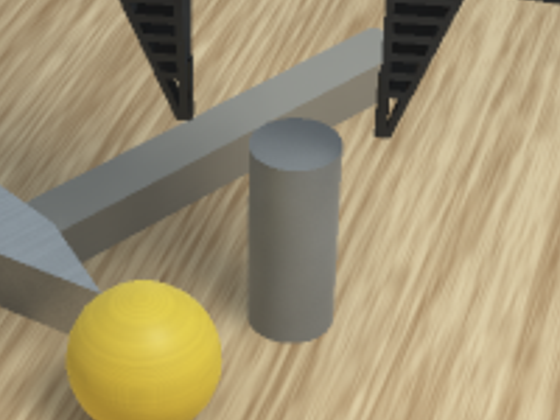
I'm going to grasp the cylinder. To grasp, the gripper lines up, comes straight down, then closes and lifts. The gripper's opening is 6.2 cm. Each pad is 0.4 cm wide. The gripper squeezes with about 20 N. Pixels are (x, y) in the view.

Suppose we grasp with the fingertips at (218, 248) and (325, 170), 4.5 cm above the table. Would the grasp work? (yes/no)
yes
